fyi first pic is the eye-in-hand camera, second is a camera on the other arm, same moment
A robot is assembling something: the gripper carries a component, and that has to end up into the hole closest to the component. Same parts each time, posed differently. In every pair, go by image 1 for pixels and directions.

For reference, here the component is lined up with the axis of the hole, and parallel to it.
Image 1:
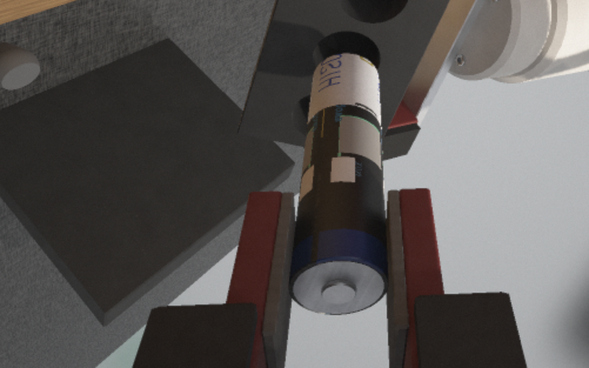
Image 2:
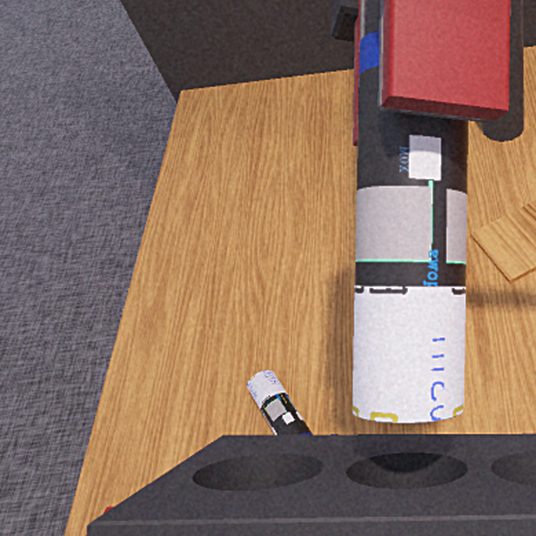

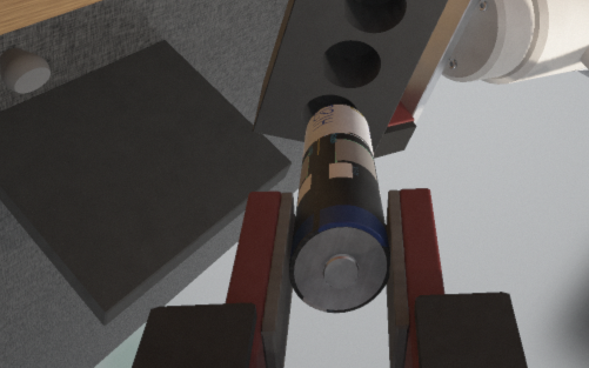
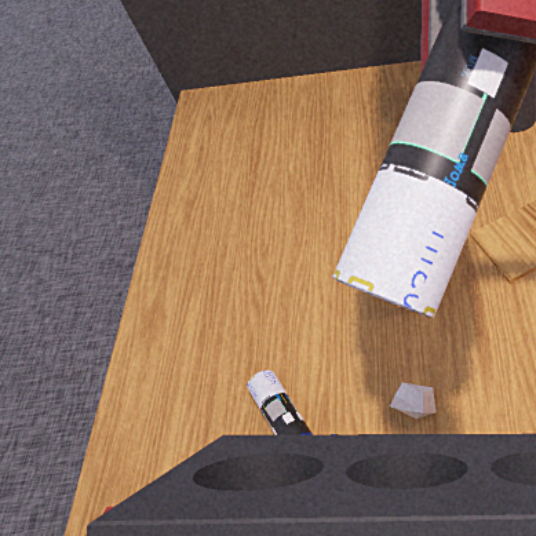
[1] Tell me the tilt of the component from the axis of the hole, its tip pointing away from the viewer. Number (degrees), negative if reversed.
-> +22

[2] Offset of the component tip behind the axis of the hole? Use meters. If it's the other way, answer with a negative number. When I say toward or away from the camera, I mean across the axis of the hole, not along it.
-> +0.004
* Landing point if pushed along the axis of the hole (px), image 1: (339, 74)
